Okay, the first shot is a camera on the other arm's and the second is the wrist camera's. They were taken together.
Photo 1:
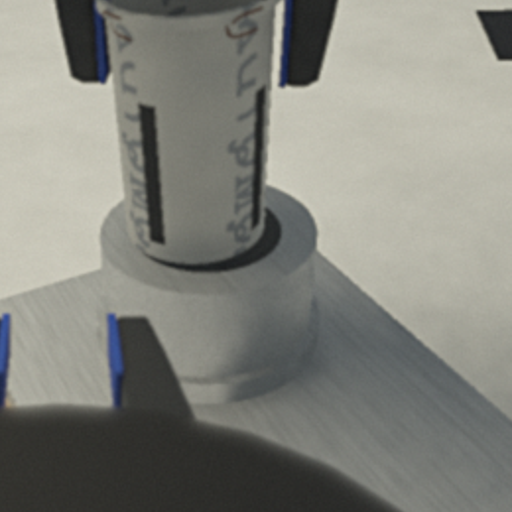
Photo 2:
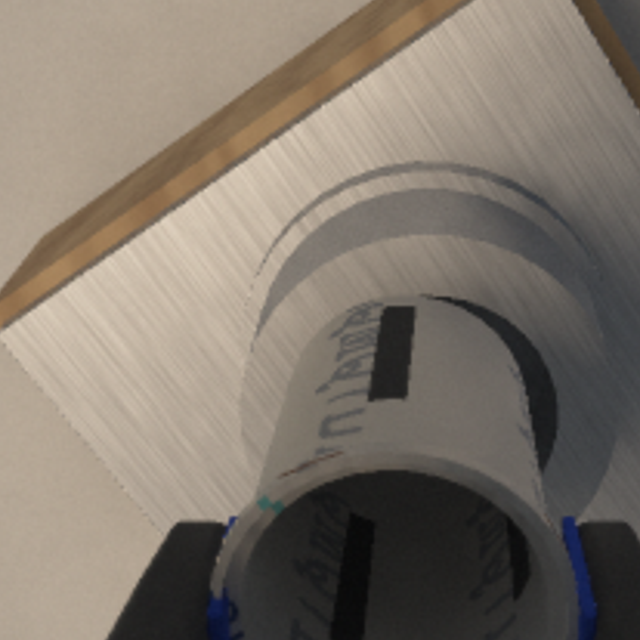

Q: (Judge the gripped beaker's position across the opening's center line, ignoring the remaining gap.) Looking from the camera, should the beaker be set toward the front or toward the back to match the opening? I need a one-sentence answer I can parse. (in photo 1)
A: It should be set toward the front.
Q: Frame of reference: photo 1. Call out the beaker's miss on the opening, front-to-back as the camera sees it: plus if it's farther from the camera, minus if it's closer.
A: +1.5 mm
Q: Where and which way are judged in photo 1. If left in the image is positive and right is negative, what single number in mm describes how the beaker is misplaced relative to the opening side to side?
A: +2.4 mm
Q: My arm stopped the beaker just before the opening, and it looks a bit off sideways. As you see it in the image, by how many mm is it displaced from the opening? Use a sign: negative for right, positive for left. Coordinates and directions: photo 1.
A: +2.4 mm
